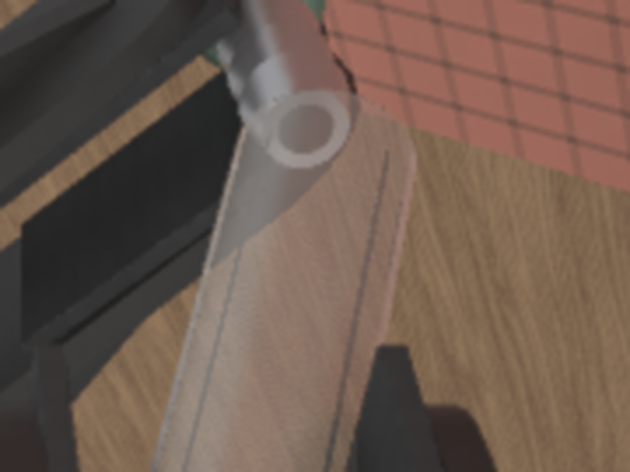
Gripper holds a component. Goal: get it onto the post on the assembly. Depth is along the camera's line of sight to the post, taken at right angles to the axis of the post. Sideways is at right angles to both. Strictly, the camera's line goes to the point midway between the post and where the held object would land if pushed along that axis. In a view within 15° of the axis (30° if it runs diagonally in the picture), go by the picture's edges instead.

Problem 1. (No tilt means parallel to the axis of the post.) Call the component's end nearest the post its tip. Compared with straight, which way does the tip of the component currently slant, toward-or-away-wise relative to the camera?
Toward the camera
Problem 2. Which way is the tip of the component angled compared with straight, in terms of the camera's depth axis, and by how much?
Toward the camera, 4°
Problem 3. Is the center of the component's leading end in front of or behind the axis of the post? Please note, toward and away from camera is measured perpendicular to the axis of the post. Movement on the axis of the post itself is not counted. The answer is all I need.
In front
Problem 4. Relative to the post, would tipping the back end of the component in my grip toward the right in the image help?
Yes
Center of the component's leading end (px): [326, 156]
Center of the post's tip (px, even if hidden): [306, 129]
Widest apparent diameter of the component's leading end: 179 px
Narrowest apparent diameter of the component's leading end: 136 px
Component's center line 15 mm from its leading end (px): [290, 316]
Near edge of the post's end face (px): [291, 94]
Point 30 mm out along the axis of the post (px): [410, 375]
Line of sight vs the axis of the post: 29 degrees
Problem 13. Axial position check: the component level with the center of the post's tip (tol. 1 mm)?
No
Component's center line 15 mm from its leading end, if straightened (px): [377, 275]
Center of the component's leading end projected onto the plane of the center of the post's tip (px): [306, 112]
